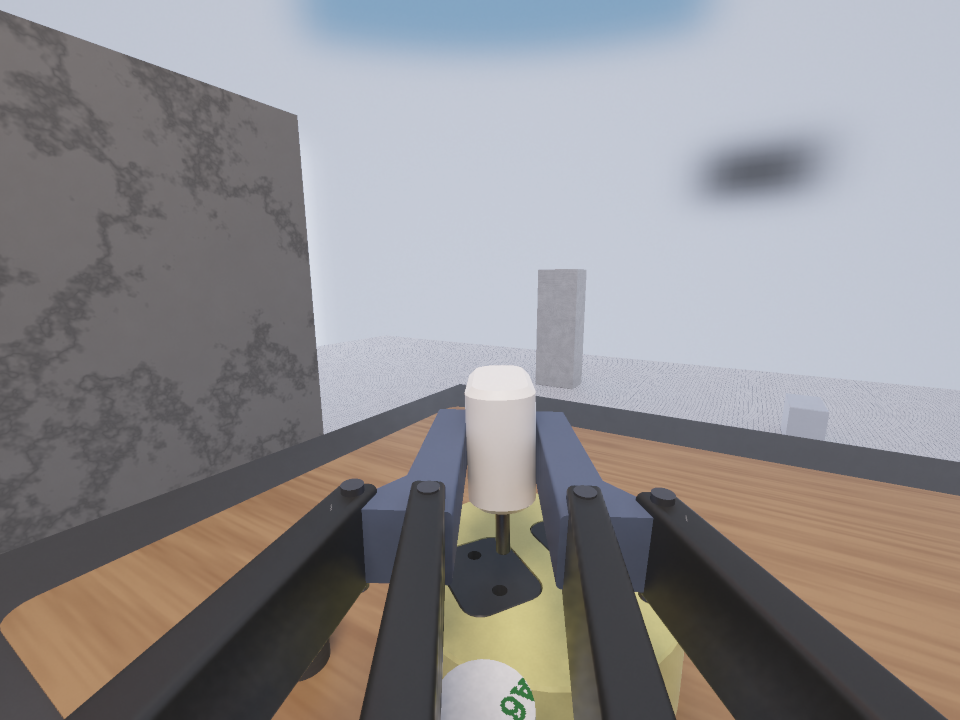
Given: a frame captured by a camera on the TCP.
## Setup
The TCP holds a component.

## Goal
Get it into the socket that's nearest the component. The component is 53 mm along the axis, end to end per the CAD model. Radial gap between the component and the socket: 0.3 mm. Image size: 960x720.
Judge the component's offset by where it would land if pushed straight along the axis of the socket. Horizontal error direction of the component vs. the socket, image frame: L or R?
R
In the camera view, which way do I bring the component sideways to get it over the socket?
To the left
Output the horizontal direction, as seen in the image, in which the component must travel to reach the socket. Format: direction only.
left
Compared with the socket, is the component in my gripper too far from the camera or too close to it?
It's too far from the camera.
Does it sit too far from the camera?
Yes.
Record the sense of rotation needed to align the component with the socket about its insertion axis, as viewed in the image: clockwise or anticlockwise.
anticlockwise
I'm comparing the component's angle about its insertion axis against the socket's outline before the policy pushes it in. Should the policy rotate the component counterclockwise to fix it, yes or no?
Yes.
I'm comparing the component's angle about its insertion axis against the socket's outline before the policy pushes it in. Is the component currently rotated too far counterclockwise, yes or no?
No.
